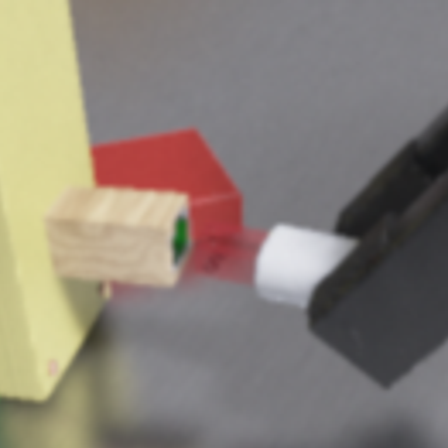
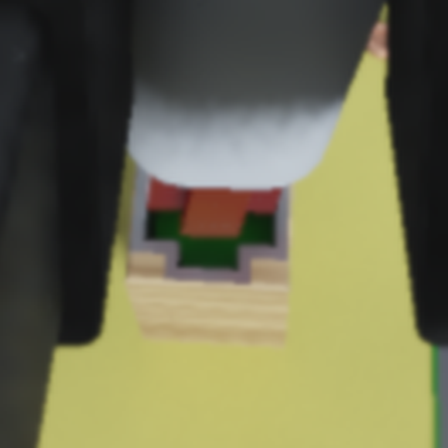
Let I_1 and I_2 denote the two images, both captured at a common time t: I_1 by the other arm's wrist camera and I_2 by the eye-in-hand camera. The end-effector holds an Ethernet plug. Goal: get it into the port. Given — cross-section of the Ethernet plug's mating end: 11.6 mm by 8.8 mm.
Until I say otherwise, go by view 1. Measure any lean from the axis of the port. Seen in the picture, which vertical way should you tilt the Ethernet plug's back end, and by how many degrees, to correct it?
Up, 6°
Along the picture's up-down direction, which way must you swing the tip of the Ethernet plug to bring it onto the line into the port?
Downward
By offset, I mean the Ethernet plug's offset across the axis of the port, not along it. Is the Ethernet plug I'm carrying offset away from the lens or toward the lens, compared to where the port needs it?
It's offset away from the lens.
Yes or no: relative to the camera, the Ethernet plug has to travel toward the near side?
Yes
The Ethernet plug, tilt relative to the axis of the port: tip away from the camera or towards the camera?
away
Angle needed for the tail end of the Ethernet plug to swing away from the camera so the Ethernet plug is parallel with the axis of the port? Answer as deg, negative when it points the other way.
+3
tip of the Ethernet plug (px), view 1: (204,247)
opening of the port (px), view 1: (180,240)
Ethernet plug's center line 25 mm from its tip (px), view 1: (311,269)
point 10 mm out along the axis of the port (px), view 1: (223,244)
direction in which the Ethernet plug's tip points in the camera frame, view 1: [-0.94, -0.25, 0.23]
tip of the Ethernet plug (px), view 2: (210,173)
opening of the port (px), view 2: (212,202)
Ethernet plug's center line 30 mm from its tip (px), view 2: (243,44)
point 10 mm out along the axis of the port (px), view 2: (209,173)
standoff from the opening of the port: 5.5 mm
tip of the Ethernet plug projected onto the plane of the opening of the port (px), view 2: (212,189)
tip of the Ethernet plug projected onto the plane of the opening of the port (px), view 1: (180,245)
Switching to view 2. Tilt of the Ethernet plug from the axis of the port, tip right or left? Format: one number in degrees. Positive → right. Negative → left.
-6
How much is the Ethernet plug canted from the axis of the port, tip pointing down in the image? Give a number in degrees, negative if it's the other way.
+3
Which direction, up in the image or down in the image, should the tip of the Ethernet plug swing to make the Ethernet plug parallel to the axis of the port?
up
